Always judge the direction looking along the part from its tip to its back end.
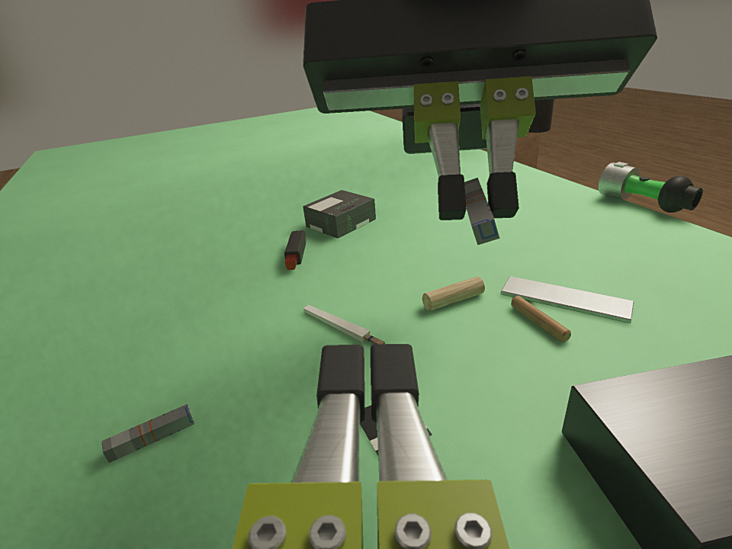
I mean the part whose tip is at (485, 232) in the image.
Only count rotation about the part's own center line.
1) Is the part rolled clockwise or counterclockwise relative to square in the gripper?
Counterclockwise
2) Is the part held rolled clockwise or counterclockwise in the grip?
Counterclockwise
